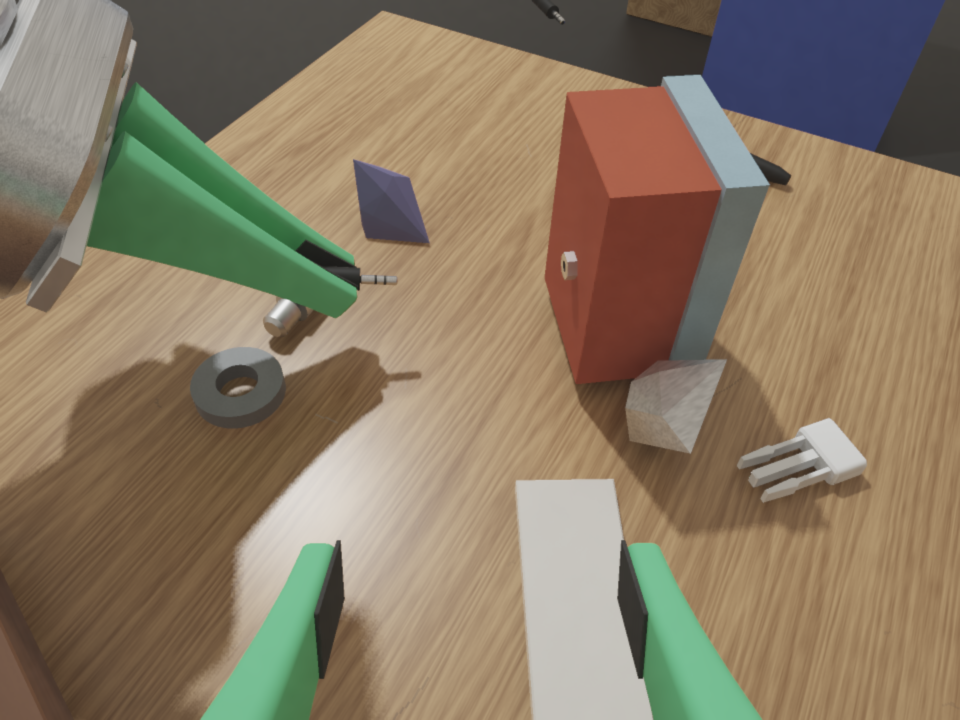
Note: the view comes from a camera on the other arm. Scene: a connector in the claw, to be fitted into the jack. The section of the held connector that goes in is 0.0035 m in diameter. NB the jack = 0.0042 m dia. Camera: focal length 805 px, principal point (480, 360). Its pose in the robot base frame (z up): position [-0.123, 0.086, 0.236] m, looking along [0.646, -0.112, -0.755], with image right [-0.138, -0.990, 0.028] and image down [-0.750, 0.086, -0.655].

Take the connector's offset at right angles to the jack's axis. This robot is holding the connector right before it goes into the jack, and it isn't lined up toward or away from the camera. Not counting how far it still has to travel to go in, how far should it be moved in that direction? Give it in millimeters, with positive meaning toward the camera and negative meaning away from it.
+21.5 mm
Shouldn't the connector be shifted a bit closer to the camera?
Yes
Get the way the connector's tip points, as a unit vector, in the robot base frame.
[-0.05, -0.99, -0.11]
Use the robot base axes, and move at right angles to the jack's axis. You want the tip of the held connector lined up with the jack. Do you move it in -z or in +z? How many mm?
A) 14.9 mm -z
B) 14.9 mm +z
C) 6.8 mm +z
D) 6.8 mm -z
B
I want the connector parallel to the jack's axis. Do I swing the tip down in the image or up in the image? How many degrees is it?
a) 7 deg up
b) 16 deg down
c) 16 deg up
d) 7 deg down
a
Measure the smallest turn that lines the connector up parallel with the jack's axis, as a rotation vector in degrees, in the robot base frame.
[-6, 0, 4]
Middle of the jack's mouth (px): (564, 266)
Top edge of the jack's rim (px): (563, 260)
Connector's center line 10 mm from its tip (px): (370, 279)
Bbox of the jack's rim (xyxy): [562, 260, 565, 272]
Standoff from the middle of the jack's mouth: 59.4 mm
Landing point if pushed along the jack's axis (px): (551, 267)
